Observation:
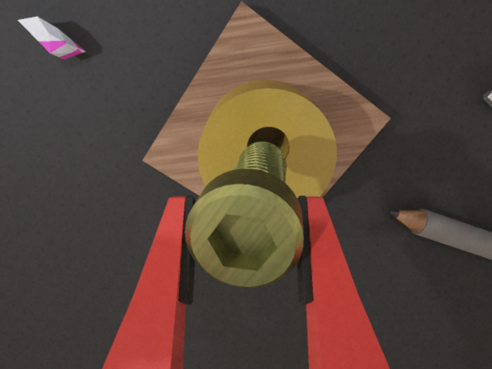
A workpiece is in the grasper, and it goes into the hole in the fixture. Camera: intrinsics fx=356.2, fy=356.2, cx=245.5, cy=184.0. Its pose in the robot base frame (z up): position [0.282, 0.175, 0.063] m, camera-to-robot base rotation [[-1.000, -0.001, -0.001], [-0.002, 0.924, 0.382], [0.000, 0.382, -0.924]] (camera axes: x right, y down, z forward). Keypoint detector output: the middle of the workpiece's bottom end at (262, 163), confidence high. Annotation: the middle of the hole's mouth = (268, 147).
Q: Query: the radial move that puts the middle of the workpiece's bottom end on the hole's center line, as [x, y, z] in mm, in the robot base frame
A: [-3.7, 0.3, 0.0]
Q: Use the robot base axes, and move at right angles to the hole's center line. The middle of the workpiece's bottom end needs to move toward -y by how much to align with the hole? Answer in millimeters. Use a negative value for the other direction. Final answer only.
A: 0
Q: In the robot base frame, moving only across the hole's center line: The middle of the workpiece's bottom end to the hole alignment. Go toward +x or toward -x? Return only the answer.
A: -x
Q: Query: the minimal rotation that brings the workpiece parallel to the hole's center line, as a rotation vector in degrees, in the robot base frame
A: [0, -7, 0]
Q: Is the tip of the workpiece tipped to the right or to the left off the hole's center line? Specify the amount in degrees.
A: right, 7°
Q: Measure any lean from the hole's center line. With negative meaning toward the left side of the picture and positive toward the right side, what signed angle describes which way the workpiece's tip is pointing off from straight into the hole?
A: +7°
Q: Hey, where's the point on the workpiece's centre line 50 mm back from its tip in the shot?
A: (247, 220)
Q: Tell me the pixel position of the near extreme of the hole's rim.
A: (264, 127)
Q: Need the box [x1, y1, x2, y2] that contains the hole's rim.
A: [246, 126, 289, 167]
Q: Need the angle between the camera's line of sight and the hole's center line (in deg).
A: 17°
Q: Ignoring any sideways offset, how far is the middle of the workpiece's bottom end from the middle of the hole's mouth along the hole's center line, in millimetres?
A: 24 mm
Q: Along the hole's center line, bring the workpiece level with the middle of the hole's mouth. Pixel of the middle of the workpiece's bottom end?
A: (260, 147)
